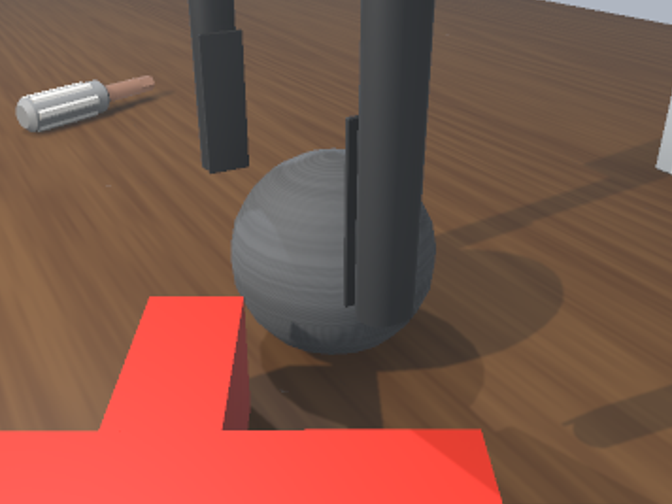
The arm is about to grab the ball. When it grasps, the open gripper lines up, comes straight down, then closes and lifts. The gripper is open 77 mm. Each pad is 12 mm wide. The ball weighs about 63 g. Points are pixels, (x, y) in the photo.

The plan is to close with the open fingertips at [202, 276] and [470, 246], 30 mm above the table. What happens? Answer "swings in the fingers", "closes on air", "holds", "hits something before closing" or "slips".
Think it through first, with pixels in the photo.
Way in: clear.
The fingers overlap it by 28 mm from their tips.
Width at the pads: 57 mm
Once gripped, the pads press on it about 15° from head-on.
Weight: about 63 g
Center of mass: [333, 251], 8 mm horizontally from the middle of where it's gripped
The pads can hold that.
Answer: holds
